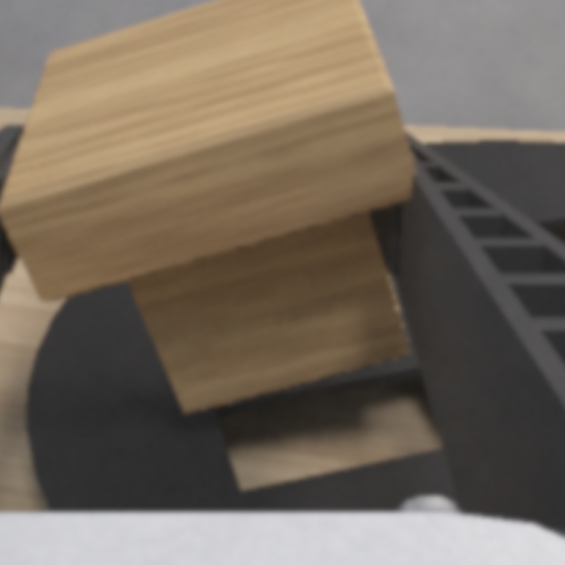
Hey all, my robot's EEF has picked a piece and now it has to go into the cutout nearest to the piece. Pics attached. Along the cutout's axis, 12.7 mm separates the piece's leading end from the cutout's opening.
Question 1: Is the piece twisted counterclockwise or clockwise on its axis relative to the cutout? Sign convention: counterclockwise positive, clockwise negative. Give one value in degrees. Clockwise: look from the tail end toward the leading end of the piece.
-12
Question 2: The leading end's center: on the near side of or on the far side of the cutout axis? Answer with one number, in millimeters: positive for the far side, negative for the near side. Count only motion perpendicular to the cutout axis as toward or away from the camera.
6.2
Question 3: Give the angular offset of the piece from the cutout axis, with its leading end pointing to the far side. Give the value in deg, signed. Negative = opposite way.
5
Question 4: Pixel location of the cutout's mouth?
[338, 423]
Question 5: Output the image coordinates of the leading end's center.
[293, 348]
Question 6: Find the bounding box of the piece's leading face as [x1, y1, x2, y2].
[193, 289, 404, 412]
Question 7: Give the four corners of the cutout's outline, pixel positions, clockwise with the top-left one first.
[213, 407], [423, 366], [473, 441], [241, 490]
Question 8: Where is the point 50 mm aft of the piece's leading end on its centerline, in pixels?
[209, 116]
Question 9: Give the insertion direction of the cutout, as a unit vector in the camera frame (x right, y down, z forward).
[0.08, 0.91, 0.40]
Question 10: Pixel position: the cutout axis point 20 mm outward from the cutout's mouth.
[334, 331]
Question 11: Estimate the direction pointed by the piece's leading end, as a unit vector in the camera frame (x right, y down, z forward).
[0.30, 0.84, 0.44]
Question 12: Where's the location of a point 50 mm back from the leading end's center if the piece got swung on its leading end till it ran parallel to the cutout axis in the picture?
[276, 96]
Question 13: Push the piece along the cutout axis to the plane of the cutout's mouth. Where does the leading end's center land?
[297, 404]
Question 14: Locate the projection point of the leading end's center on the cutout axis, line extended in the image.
[335, 366]
